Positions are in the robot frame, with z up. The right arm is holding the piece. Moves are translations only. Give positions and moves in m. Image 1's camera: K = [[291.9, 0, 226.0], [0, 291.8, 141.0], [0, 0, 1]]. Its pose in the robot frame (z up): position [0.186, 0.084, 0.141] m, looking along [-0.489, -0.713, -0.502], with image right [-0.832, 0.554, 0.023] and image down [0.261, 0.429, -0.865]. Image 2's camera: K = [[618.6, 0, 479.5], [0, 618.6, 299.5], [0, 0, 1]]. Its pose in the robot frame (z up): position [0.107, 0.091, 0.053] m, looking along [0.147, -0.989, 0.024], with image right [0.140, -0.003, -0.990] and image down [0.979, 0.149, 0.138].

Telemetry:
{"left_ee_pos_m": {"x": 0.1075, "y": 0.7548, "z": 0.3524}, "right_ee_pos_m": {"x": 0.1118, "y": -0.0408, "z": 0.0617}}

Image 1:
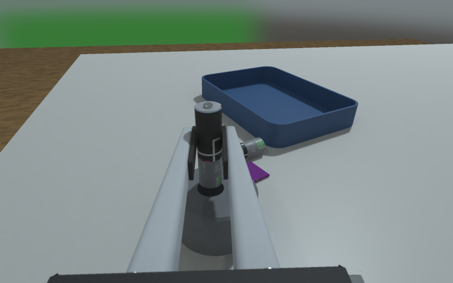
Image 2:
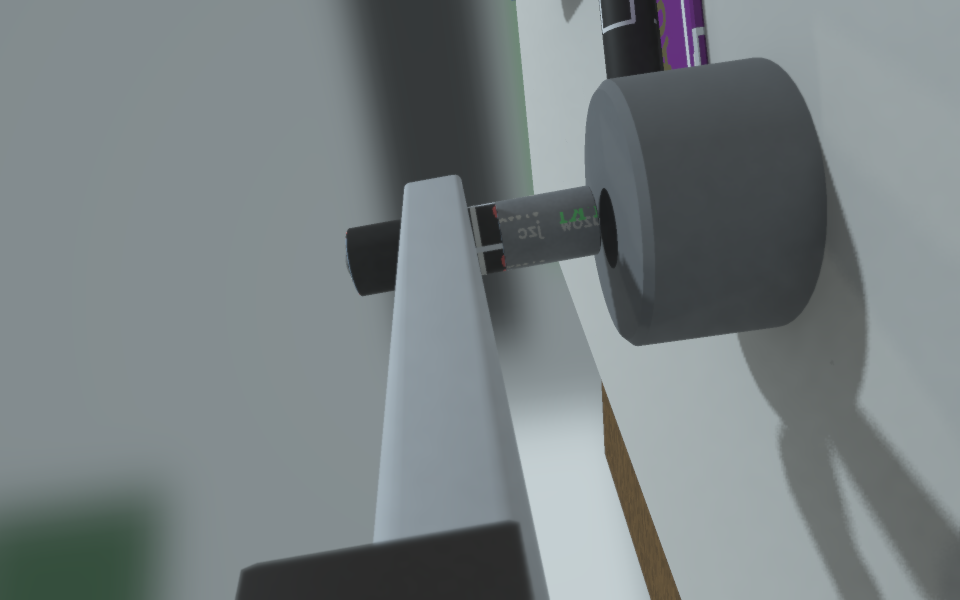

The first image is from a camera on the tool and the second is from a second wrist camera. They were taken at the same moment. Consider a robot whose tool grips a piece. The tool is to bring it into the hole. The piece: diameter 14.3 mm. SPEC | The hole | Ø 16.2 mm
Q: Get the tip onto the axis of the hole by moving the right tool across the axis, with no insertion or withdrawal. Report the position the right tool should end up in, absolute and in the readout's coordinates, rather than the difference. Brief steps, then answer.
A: Now at {"x": 0.1118, "y": -0.0408, "z": 0.0617}
Move by {"x": 0.0020, "y": 0.0030, "z": 0.0000}
x: 0.1118 + 0.0020 = 0.1138
y: -0.0408 + 0.0030 = -0.0378
z: 0.0617 + 0.0000 = 0.0617
So: {"x": 0.1138, "y": -0.0378, "z": 0.0617}
